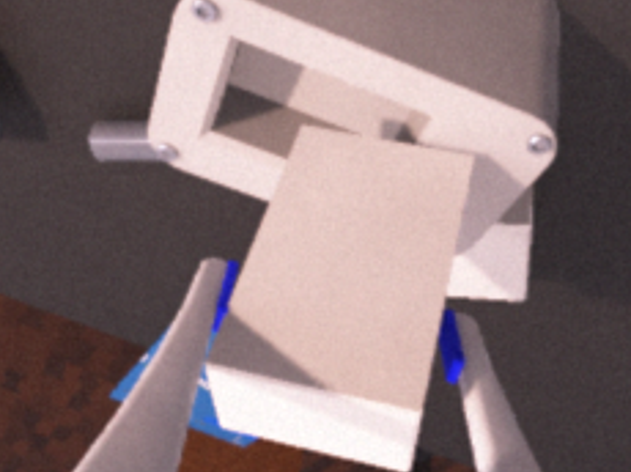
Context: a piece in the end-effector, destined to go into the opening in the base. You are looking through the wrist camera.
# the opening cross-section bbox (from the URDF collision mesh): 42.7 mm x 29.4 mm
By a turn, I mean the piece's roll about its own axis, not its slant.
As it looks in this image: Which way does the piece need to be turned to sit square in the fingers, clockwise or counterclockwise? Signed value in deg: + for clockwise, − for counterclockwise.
+13.3
